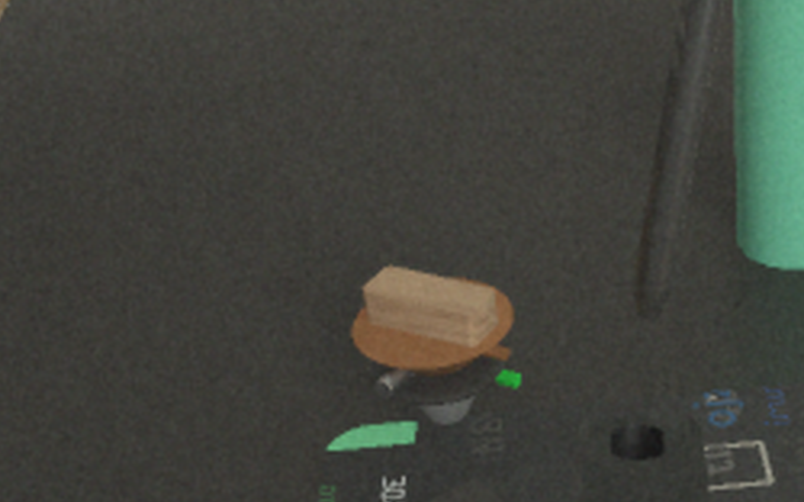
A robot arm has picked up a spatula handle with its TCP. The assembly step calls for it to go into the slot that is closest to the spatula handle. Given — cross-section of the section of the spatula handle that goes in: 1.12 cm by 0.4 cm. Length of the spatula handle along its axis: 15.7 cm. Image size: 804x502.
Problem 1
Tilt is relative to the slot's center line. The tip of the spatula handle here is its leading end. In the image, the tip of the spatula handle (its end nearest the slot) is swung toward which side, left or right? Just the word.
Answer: left
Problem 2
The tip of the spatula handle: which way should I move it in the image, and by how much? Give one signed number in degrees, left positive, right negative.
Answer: -10°
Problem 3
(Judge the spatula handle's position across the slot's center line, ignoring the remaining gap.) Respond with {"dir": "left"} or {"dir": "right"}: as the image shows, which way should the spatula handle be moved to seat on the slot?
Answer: {"dir": "left"}
